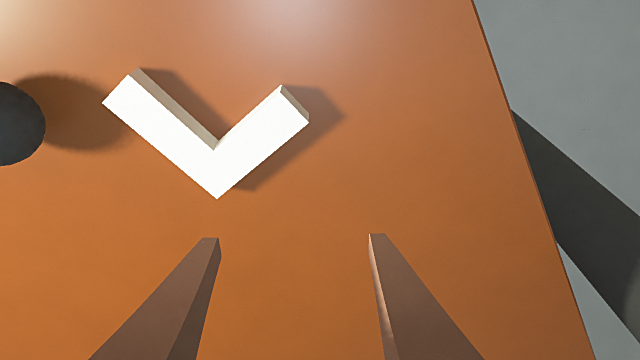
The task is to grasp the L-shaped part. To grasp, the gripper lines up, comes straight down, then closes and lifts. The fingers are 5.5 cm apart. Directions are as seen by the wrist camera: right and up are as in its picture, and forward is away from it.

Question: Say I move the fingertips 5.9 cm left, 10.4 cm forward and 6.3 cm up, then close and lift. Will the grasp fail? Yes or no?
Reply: Yes

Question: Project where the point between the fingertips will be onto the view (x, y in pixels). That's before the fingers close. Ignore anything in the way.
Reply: (210, 117)

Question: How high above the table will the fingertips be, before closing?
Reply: 0.6 cm

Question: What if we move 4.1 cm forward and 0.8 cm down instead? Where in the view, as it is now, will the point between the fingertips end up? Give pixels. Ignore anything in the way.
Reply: (299, 248)

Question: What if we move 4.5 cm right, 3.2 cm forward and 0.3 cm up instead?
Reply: (398, 226)

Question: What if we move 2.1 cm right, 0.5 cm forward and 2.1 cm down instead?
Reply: (349, 298)

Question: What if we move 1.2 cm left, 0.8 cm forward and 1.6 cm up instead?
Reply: (264, 201)

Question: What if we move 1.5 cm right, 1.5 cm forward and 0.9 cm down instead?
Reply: (332, 261)

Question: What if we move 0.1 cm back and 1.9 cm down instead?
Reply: (294, 297)

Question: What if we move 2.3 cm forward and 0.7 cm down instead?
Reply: (297, 251)

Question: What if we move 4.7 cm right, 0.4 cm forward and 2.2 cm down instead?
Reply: (418, 301)
